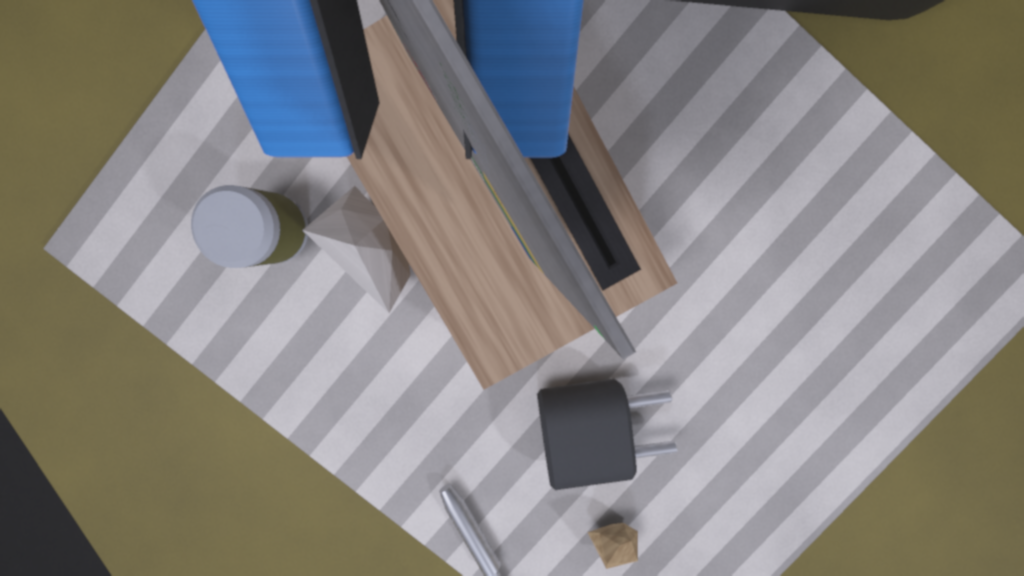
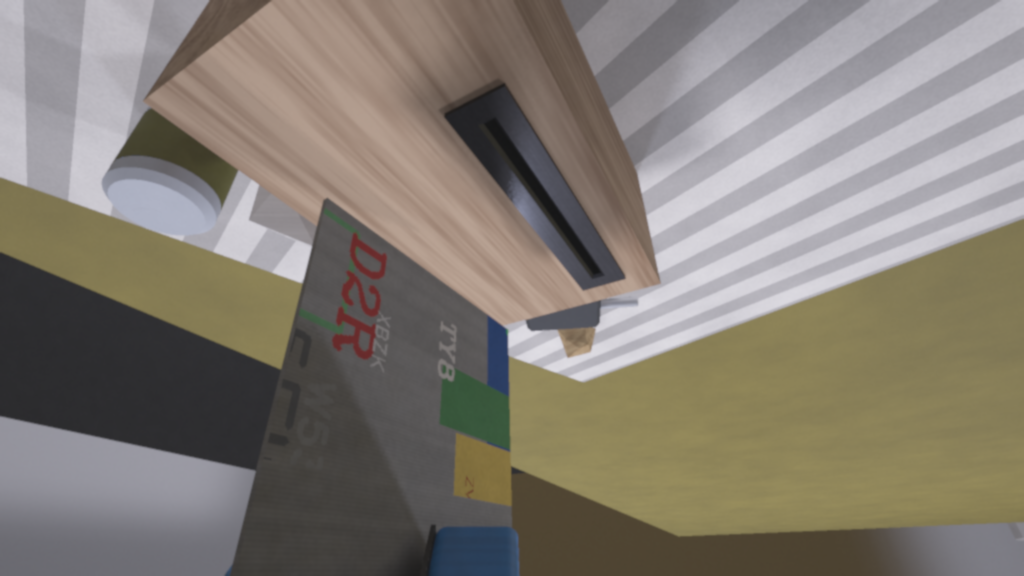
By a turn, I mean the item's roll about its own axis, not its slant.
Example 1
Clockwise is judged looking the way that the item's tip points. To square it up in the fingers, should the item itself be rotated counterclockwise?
no
